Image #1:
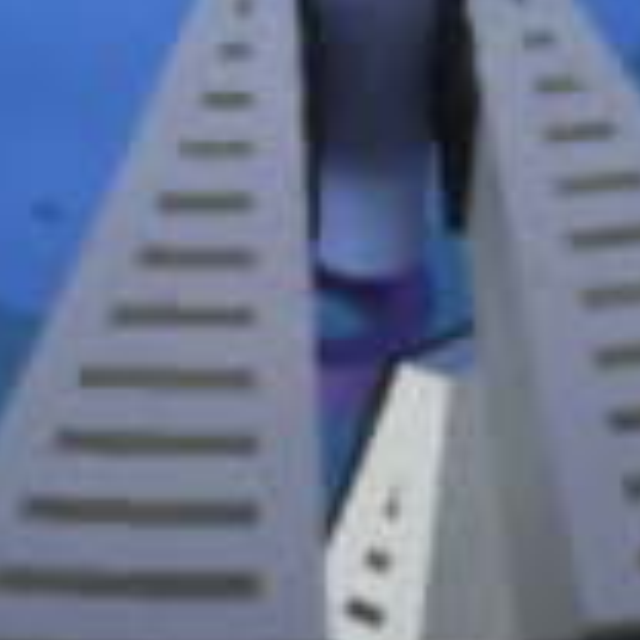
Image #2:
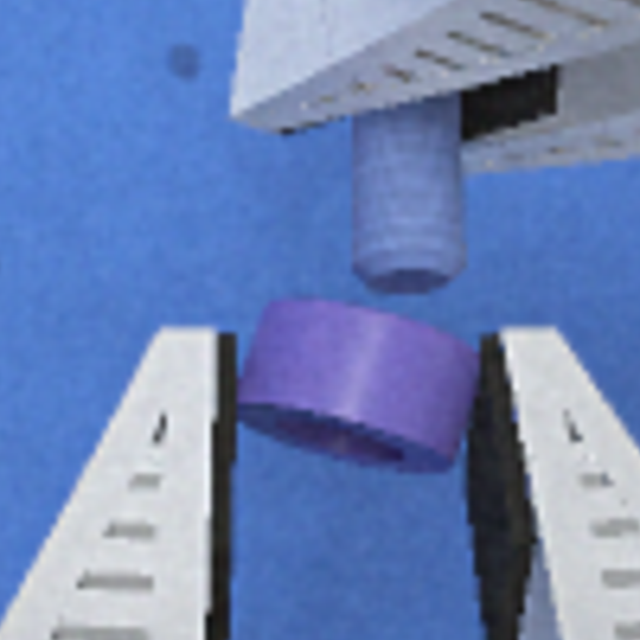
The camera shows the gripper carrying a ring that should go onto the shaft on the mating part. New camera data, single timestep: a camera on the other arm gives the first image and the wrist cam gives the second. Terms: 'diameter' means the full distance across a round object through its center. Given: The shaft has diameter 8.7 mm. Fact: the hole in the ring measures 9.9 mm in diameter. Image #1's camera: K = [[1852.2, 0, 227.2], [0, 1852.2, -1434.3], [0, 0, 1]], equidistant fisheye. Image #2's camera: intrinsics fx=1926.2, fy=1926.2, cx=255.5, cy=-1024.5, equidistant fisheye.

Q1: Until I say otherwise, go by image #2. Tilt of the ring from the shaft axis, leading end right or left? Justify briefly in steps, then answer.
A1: Leading end at [373, 336]
10 mm back along its center line: [334, 455]
If it were straight, that would be at [374, 457]
The difference has a component of 39.8 px left
At about 14.1 px/mm, that's 39.8 / 14.1 = 2.8 mm
Its tail end leans asin(2.8 / 10) = 16° that way, so its leading end points right
Answer: right
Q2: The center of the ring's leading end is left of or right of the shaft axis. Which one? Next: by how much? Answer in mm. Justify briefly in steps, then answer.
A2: Leading end at [373, 336], shaft at [409, 282]
Gap along the axis ≈ 5.0 mm
Pushed straight on, it lands at [373, 278]
Its miss has a component of 35.9 px left
Scale that way ≈ 13.35 px/mm
Offset = 35.9 / 13.35 = 2.7 mm
Answer: left, 2.7 mm
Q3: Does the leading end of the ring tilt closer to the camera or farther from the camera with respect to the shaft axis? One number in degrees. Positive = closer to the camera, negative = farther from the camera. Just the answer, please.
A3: 5
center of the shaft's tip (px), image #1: [369, 253]
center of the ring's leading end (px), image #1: [331, 289]
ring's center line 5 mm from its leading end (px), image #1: [319, 317]
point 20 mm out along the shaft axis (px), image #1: [364, 406]
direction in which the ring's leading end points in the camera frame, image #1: [0.16, -0.98, -0.09]
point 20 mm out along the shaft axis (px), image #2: [413, 521]
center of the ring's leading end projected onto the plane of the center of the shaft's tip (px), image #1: [331, 248]
